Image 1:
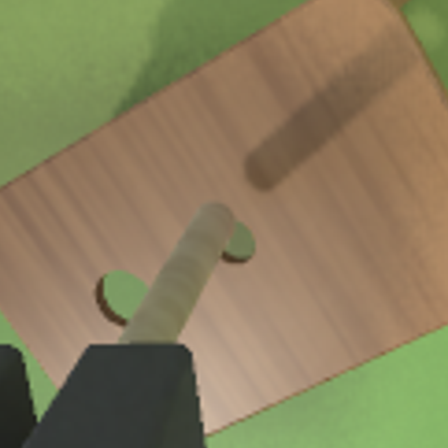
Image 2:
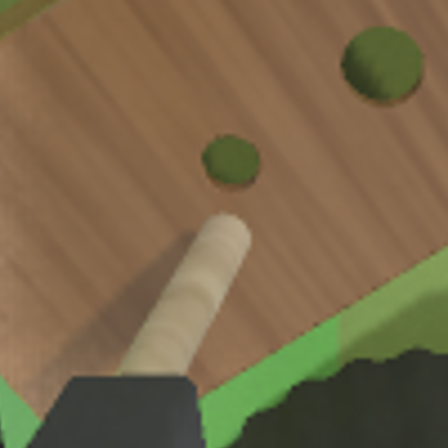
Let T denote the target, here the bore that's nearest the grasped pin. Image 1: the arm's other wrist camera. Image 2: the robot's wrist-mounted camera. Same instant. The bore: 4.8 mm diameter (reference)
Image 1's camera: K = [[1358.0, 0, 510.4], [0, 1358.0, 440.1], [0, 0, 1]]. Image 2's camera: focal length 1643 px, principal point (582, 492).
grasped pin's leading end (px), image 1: (215, 221)
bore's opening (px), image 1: (232, 242)
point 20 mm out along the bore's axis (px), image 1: (148, 319)
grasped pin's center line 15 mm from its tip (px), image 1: (180, 283)
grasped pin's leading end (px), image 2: (225, 237)
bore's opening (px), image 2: (230, 164)
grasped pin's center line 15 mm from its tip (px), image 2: (183, 313)
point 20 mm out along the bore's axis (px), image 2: (226, 262)
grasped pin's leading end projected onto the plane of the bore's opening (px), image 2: (227, 212)
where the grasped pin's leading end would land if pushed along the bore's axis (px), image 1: (235, 203)

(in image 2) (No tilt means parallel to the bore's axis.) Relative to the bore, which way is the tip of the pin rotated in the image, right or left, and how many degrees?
Right, 10.5 degrees

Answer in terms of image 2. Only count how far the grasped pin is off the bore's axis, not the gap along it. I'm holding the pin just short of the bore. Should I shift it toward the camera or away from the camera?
I should shift it toward the camera.

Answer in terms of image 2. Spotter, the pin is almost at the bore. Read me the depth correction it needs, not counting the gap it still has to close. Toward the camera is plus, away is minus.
+4 mm

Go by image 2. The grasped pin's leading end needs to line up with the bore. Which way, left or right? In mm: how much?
0 mm

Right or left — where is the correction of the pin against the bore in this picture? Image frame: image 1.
Left
